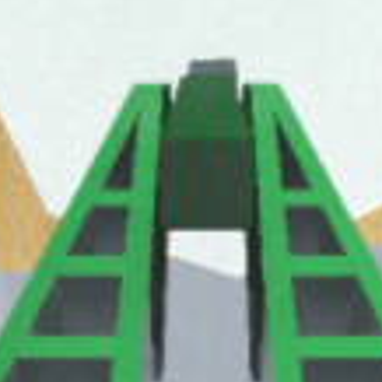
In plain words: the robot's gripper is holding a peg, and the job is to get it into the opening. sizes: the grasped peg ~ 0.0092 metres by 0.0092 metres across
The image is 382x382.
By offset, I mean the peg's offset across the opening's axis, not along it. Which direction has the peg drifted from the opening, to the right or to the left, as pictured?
It has drifted to the left.
